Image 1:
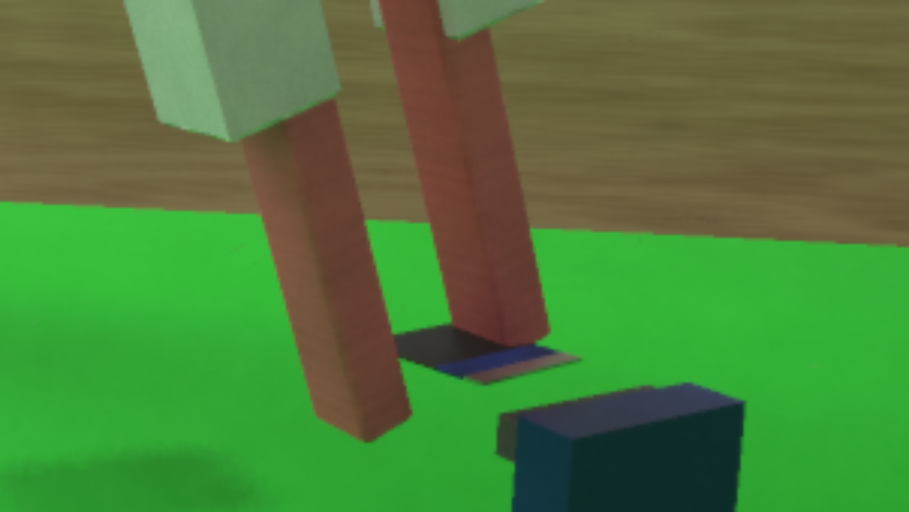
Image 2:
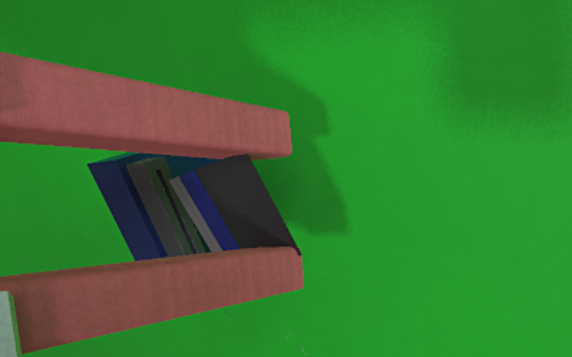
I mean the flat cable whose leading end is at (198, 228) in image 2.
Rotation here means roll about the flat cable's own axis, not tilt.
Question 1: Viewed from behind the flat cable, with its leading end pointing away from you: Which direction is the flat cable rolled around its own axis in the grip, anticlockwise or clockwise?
anticlockwise
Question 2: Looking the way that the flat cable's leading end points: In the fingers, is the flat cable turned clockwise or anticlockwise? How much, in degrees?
anticlockwise, 21°
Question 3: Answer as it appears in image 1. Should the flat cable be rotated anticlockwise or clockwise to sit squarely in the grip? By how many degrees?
anticlockwise, 21°
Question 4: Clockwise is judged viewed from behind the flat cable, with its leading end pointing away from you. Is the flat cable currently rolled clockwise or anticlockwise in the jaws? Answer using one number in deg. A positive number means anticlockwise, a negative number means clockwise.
21
